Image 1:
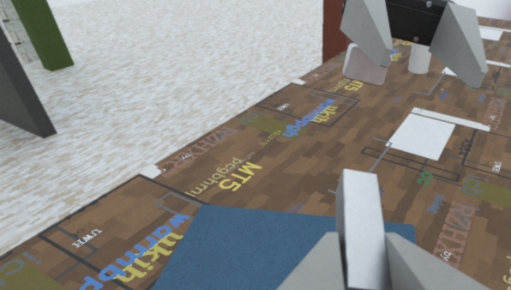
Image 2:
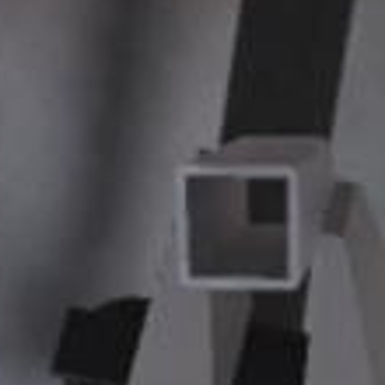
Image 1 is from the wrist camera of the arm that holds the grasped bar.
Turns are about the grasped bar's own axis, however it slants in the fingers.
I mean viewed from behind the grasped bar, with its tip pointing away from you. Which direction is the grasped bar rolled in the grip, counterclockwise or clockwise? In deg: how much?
12° clockwise
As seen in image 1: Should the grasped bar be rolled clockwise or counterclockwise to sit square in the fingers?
counterclockwise
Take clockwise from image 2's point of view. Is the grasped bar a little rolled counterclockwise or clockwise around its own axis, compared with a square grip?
counterclockwise
